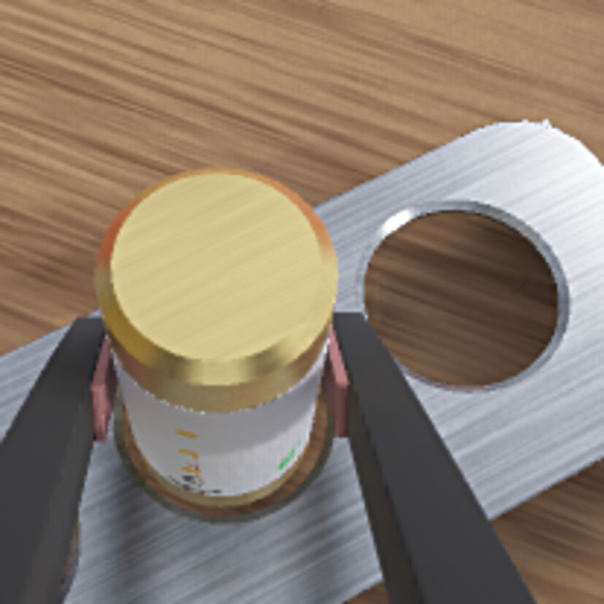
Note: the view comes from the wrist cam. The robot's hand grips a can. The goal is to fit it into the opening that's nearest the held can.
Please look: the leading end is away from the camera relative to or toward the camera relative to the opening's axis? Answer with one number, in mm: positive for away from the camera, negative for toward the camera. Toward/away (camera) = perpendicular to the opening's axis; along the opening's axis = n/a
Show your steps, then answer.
Leading end at (222, 424), opening at (224, 413)
Gap along the axis ≈ 1.1 mm
Pushed straight in, it lands at (222, 426)
Its miss has a component of 12.9 px toward the camera
Scale that way ≈ 6.14 px/mm
Offset = 12.9 / 6.14 = 2.1 mm
=> -2.1

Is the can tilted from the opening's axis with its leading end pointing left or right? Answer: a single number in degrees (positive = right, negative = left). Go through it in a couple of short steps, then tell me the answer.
Leading end at (222, 424)
50 mm back along its center line: (216, 279)
If it were straight, that would be at (218, 279)
The difference has a component of 1.5 px left
At about 8.86 px/mm, that's 1.5 / 8.86 = 0.2 mm
Its back end leans asin(0.2 / 50) = 0° that way
=> 0
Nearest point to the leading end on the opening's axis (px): (224, 410)
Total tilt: 0°
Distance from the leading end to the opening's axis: 2.1 mm
